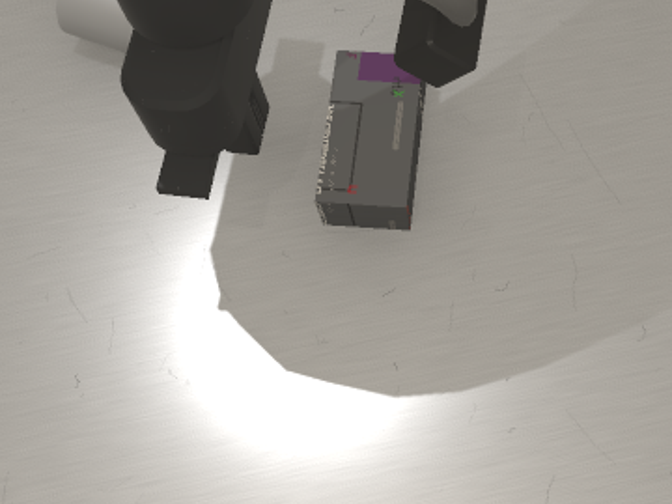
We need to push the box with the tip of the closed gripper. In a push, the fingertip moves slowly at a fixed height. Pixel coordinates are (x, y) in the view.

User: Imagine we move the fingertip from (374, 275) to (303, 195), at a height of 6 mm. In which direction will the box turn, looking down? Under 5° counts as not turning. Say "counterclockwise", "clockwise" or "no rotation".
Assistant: clockwise
